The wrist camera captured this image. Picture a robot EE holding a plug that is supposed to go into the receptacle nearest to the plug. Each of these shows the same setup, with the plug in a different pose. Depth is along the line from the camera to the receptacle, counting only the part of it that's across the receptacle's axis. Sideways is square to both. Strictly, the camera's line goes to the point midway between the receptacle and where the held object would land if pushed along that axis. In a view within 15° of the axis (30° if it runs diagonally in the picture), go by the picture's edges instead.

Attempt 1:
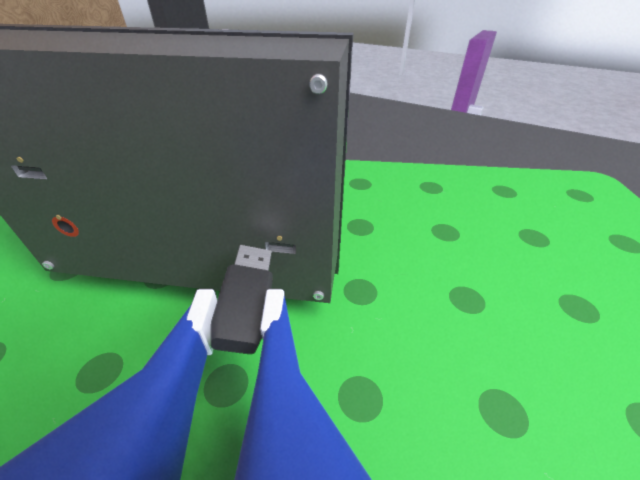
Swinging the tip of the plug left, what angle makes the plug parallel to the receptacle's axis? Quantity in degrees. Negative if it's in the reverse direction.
-7.5
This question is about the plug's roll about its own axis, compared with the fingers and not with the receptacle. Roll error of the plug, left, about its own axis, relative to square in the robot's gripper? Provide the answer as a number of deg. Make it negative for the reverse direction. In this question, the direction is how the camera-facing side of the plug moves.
-15.0
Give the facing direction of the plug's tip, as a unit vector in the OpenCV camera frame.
[0.00, -0.66, 0.75]

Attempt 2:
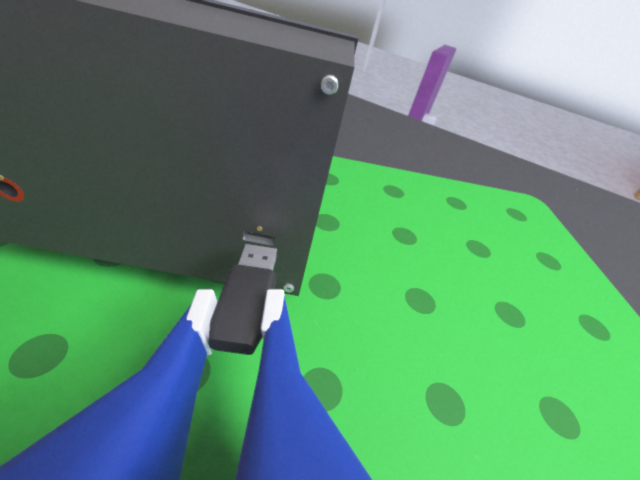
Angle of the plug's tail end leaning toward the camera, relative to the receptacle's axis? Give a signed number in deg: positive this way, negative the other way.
-1.3
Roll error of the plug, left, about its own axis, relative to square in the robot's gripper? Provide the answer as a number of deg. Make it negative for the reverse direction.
-7.5
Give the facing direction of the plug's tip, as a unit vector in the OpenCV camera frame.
[0.08, -0.68, 0.73]

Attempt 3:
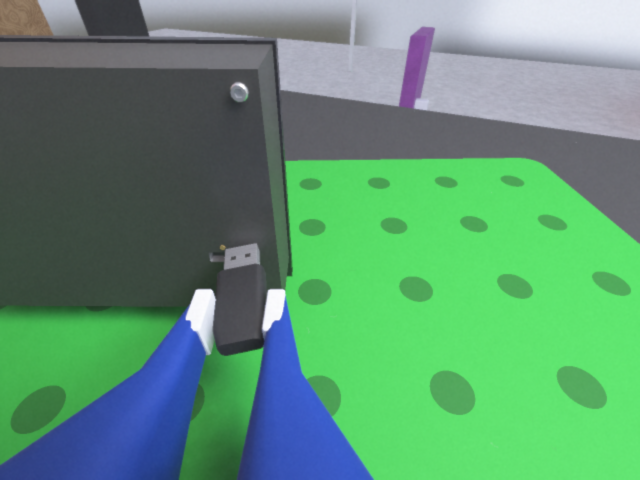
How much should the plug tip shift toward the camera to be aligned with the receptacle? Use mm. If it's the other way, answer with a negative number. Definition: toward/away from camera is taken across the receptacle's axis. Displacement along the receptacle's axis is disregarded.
-7.6
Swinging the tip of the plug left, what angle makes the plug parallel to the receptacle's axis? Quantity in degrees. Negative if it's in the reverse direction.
-9.7
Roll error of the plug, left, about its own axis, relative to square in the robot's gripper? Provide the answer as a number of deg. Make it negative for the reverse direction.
6.7
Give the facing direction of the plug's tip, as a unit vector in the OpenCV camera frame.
[-0.16, -0.69, 0.71]

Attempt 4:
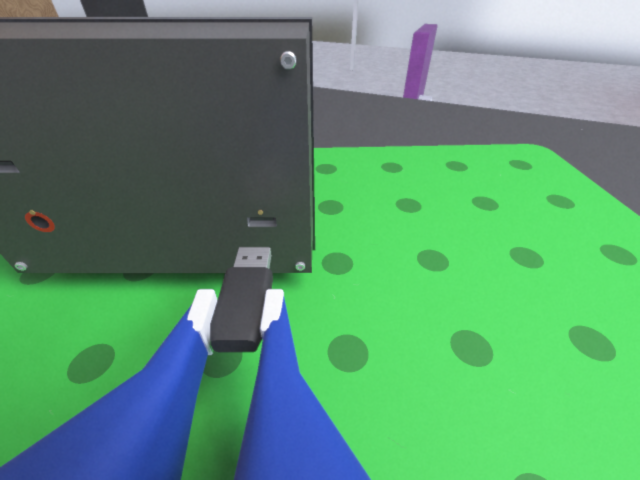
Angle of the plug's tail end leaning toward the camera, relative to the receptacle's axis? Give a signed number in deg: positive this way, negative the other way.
0.0
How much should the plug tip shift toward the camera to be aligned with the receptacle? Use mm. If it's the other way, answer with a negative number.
0.0
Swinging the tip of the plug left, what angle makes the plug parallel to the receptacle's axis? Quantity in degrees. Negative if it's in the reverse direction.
0.0
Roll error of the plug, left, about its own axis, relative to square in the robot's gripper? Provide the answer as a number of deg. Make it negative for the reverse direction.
0.0
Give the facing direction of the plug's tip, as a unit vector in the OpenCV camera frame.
[0.00, -0.66, 0.75]

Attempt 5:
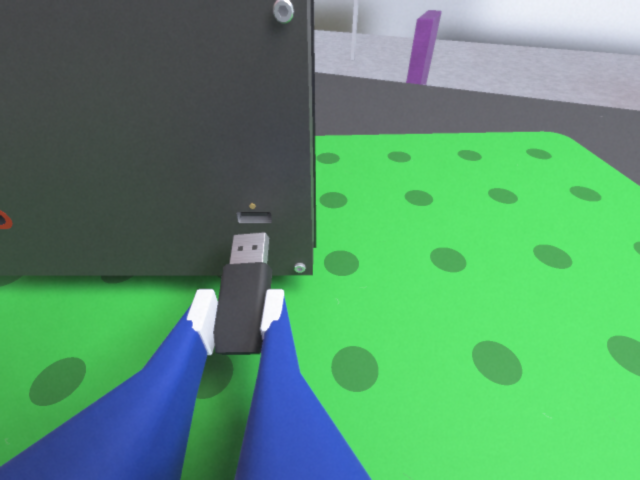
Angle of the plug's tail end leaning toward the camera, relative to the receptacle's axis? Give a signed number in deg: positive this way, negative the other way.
-20.2
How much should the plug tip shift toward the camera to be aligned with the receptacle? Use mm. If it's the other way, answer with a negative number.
4.2
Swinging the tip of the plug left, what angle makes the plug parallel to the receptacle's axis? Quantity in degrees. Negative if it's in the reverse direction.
-6.0
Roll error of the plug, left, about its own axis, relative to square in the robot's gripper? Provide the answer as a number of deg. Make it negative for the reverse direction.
10.8
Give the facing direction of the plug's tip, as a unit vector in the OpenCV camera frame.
[0.01, -0.89, 0.45]

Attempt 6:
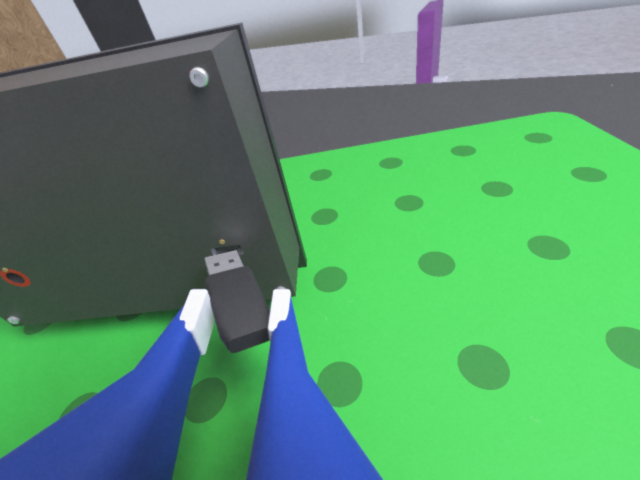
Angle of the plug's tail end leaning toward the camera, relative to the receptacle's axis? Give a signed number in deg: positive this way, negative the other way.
13.4
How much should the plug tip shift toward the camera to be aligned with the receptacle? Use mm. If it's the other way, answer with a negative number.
-1.0
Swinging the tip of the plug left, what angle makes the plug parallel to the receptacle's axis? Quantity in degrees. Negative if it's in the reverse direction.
-22.6
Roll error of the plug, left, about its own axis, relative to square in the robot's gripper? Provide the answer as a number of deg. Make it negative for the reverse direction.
-3.7
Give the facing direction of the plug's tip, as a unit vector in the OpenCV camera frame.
[-0.44, -0.56, 0.70]

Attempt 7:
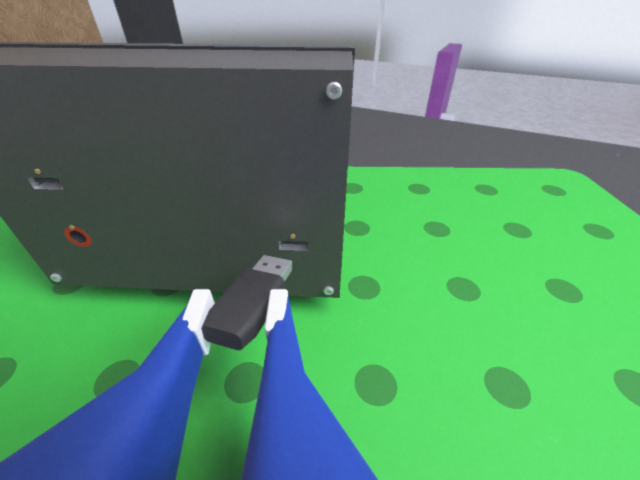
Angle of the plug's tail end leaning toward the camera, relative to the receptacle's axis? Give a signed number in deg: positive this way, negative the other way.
5.1
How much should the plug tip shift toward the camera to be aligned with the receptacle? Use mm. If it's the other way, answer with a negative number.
-0.9
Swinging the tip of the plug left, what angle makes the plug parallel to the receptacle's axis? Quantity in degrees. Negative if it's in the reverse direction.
15.0
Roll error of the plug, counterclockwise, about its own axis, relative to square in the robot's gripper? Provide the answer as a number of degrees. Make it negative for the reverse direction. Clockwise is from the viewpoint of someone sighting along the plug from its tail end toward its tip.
-1.6
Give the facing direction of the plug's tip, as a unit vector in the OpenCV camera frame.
[0.29, -0.48, 0.82]
